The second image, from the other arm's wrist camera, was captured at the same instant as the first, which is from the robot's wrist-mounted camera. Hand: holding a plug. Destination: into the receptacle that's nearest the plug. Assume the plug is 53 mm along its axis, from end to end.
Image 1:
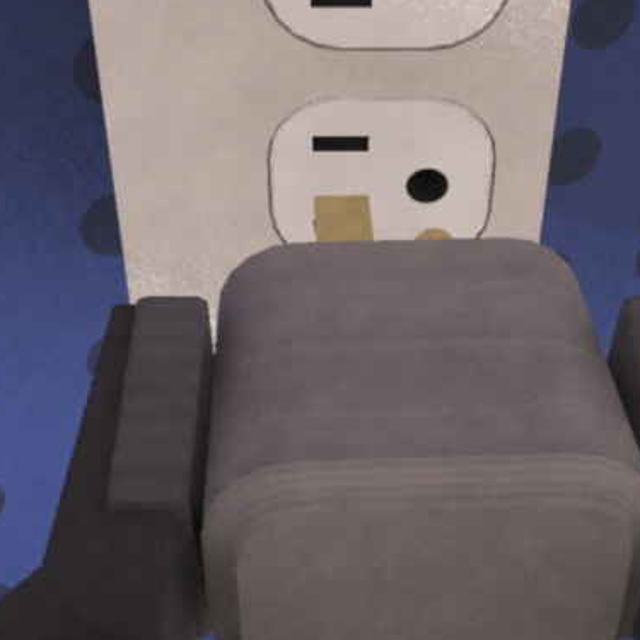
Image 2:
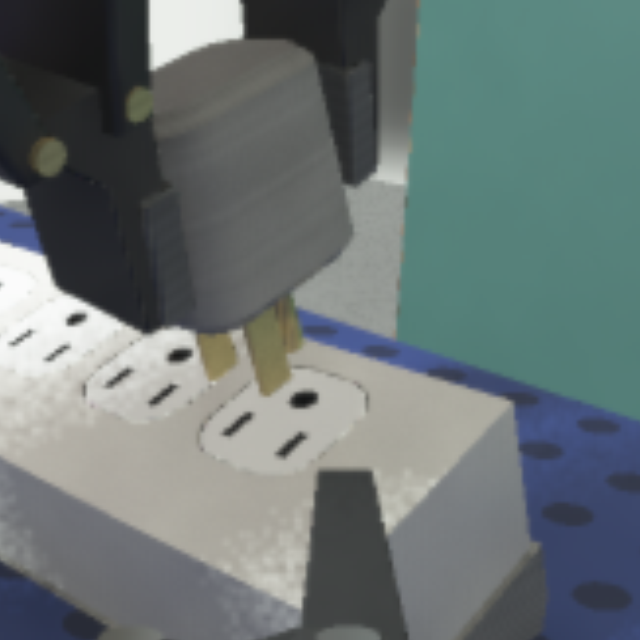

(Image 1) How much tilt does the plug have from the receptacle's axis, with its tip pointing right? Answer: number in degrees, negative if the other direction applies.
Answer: -3
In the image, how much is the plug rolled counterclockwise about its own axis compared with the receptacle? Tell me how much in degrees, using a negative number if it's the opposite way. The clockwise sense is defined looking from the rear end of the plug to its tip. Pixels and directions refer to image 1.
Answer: 0
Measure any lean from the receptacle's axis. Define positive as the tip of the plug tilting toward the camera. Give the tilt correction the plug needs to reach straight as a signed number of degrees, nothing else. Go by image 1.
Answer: 4
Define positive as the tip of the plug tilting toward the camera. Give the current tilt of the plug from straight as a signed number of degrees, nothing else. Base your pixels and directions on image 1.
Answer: -4
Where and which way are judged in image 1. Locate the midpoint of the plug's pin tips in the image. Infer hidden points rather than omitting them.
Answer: (383, 243)
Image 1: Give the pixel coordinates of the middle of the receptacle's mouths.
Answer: (380, 186)
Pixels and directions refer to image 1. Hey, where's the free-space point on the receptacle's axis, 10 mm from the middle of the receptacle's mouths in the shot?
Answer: (383, 233)
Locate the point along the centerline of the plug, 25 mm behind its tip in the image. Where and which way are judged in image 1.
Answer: (402, 380)
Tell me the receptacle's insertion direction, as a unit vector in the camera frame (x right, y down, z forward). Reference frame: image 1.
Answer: [0.00, -0.59, 0.80]
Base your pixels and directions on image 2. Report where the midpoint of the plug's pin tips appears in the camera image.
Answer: (270, 365)
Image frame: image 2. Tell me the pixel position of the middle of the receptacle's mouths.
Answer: (283, 418)
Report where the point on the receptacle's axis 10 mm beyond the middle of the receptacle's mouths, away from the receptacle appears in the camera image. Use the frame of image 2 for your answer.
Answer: (271, 372)
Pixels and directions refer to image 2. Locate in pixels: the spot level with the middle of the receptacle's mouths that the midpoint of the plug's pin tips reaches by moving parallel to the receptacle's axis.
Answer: (284, 418)
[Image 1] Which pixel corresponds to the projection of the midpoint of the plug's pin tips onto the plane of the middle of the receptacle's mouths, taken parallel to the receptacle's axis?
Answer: (380, 187)
